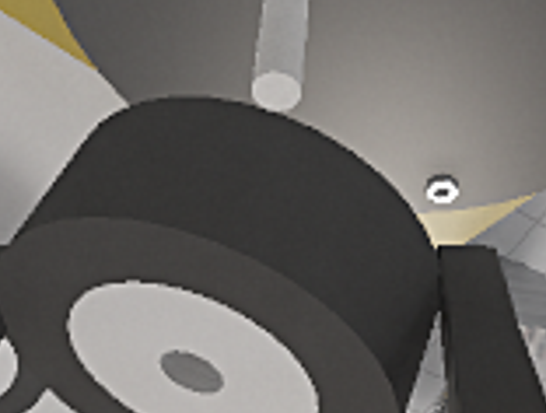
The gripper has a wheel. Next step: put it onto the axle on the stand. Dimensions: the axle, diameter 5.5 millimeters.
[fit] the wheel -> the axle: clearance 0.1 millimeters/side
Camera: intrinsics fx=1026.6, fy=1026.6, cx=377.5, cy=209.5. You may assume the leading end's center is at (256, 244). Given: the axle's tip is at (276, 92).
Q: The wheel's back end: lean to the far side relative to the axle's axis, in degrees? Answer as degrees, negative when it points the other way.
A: +3
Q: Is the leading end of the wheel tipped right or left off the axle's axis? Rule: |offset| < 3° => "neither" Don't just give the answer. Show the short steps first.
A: Leading end at (256, 244)
10 mm back along its center line: (215, 326)
If it were straight, that would be at (246, 328)
The difference has a component of 31.9 px left
At about 11.57 px/mm, that's 31.9 / 11.57 = 2.8 mm
Its back end leans asin(2.8 / 10) = 16° that way, so its leading end points right
So: right
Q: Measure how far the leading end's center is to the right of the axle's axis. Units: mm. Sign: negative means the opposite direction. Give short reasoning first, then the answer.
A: Leading end at (256, 244), axle at (276, 92)
Gap along the axis ≈ 24.4 mm
Pushed straight on, it lands at (274, 83)
Its miss has a component of 2.3 px left
Scale that way ≈ 9.07 px/mm
Offset = 2.3 / 9.07 = 0.3 mm
So: -0.3
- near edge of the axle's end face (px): (278, 72)
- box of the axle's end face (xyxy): [251, 72, 300, 111]
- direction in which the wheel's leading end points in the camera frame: [0.28, -0.69, 0.67]
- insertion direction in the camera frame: [0.00, -0.71, 0.71]
